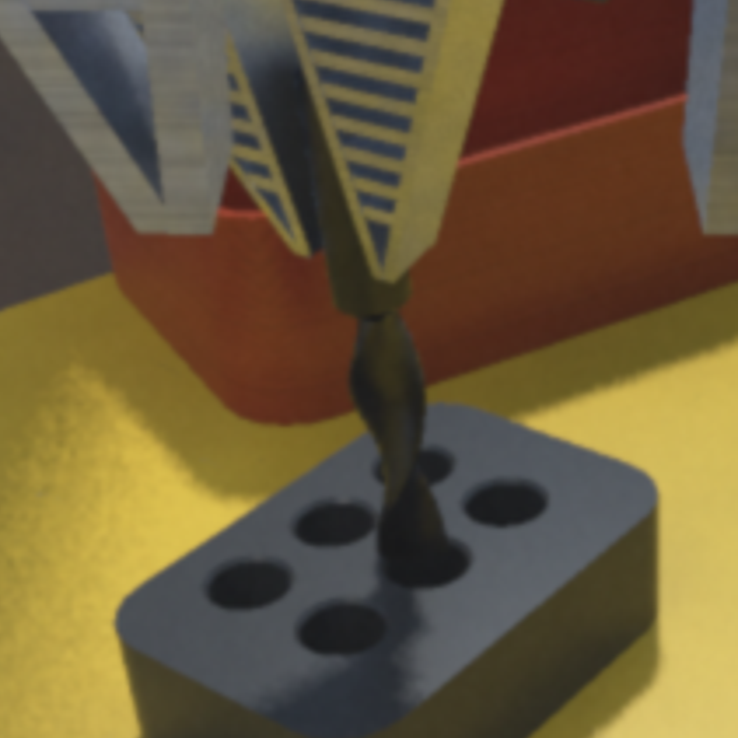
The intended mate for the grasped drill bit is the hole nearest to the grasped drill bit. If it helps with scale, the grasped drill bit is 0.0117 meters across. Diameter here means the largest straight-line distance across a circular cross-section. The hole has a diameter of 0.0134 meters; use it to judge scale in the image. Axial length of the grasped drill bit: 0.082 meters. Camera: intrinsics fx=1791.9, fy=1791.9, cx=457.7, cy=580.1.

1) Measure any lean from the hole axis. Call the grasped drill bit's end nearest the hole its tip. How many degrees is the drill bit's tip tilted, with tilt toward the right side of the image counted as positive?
2°

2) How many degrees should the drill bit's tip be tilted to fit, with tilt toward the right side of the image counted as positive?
-2°

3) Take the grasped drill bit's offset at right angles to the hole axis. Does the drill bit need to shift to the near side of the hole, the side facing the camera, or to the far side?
near

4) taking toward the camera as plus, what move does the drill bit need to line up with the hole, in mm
+3 mm

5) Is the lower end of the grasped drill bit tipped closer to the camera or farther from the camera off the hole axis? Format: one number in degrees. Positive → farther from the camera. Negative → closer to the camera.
1

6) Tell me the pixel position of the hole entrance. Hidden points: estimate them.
(426, 561)

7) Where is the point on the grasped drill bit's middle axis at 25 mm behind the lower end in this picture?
(391, 419)

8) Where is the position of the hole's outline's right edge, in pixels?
(468, 556)

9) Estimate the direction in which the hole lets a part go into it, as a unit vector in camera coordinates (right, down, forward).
[0.07, 0.80, 0.59]

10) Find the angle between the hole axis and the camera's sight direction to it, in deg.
54

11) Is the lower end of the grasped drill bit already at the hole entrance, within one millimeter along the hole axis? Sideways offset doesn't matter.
Yes

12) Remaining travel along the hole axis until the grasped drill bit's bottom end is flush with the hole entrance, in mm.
0 mm

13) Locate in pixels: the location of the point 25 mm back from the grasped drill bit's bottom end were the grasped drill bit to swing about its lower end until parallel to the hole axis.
(398, 417)

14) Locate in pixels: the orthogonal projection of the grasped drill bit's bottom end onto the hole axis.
(426, 559)

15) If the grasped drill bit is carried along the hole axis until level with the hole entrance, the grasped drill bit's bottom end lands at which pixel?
(413, 552)
